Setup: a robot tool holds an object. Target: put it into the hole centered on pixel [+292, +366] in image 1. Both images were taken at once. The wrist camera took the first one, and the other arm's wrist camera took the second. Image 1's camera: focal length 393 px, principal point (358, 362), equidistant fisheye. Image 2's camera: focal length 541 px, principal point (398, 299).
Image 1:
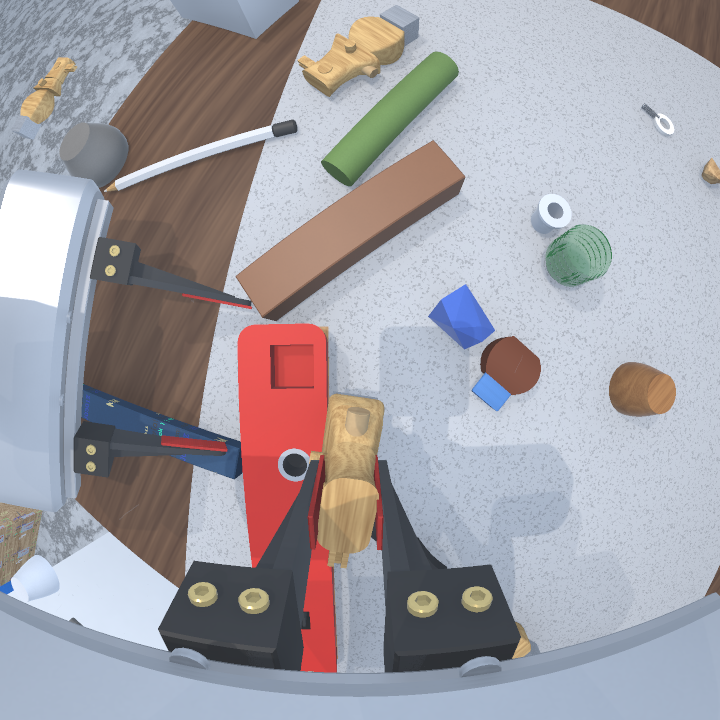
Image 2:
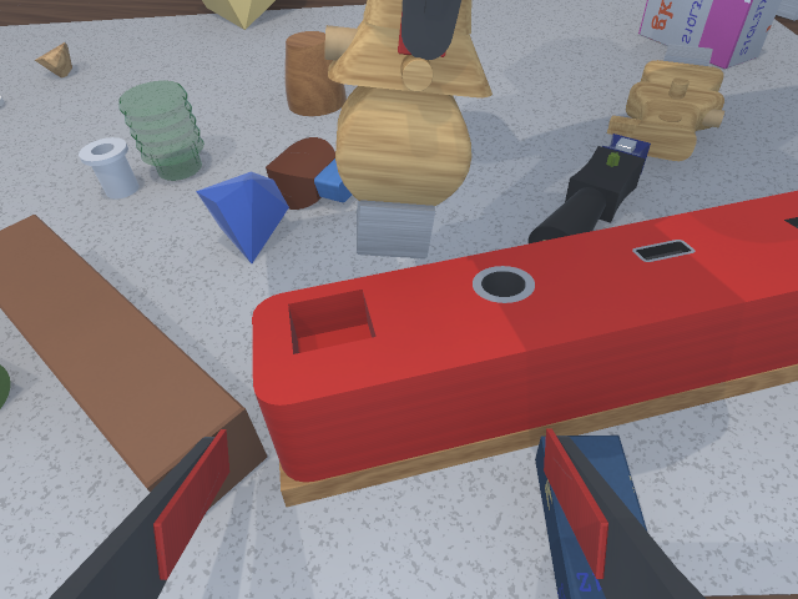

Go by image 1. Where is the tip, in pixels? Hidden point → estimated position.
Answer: (352, 414)
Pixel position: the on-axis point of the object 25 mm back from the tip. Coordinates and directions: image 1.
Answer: (350, 439)
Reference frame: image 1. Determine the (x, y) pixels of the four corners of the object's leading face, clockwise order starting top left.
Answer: (334, 391), (376, 397), (369, 436), (328, 430)
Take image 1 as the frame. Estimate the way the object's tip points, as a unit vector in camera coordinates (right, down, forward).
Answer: [0.00, -0.22, 0.98]
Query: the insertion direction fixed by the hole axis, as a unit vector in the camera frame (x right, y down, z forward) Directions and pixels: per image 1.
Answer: [-0.05, -0.03, 1.00]
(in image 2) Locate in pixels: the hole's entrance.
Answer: (330, 319)
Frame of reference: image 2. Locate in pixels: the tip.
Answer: (390, 238)
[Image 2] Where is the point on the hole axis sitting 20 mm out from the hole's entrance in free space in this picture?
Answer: (314, 245)
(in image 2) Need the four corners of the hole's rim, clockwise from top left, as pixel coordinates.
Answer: (288, 304), (362, 289), (376, 336), (293, 354)
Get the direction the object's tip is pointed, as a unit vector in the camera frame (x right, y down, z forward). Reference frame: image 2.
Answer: [-0.12, 0.78, 0.62]
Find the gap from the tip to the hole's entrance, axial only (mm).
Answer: 3.1
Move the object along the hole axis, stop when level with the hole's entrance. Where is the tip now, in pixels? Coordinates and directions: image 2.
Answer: (391, 248)
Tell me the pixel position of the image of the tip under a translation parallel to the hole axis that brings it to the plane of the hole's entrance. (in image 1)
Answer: (351, 413)
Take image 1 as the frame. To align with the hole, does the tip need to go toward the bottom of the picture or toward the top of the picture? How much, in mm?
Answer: 19.4 mm up
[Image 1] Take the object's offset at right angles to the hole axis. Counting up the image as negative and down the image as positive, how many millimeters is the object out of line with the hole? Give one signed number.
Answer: +19.4 mm
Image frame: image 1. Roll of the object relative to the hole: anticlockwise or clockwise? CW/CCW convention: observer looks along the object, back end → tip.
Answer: Clockwise
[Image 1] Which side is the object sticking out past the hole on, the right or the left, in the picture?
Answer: right
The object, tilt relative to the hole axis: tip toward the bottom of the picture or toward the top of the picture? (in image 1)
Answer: Up
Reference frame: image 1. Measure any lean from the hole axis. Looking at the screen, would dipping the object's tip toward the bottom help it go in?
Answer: Yes
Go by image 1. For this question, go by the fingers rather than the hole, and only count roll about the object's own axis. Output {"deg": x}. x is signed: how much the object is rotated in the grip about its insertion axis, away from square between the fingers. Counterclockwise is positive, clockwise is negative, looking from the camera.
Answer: {"deg": -9}
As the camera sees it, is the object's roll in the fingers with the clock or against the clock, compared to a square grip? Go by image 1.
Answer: with the clock
